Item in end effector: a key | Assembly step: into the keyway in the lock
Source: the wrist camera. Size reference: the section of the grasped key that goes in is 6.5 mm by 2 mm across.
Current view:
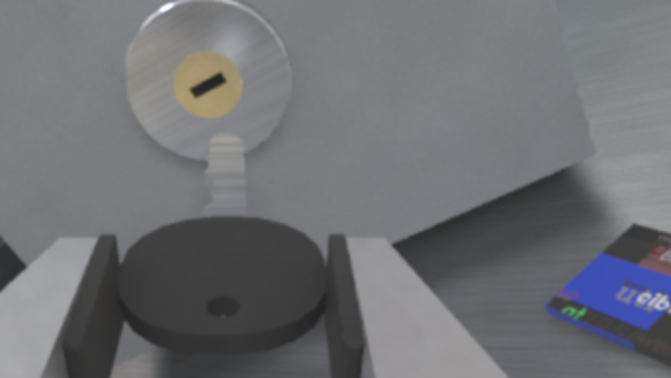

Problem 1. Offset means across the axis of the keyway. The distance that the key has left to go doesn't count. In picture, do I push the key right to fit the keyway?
No

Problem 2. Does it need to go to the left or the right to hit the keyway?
left

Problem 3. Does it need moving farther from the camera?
No.

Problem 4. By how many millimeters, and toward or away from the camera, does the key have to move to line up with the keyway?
2.9 mm toward the camera.

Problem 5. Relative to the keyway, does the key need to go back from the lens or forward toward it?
Forward toward the lens, 2.9 mm.

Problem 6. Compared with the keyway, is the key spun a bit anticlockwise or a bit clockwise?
clockwise
